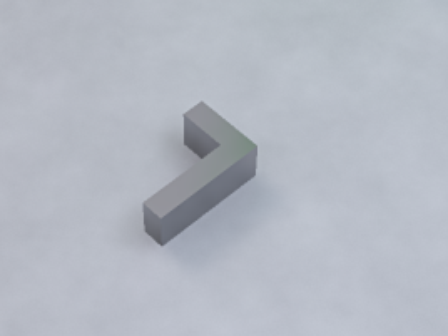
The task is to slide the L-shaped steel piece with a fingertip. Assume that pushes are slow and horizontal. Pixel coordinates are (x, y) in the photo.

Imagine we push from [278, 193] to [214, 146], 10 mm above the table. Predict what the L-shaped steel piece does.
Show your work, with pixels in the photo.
In the photo, it goes mostly left.
The center of mass is at [204, 173].
The push's line passes above the center of mass.
Pushing left, above the center of mass, turns it counterclockwise.
Answer: It slides, and turns counterclockwise by about 40° (seen from above).
